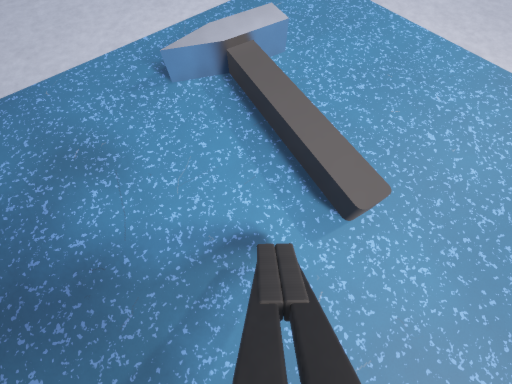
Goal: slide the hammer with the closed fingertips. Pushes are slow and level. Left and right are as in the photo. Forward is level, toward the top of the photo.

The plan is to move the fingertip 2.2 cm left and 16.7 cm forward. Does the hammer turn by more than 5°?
Yes

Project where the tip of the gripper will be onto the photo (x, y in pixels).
(241, 52)

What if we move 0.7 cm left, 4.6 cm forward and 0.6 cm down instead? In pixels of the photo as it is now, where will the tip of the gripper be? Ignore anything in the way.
(260, 181)
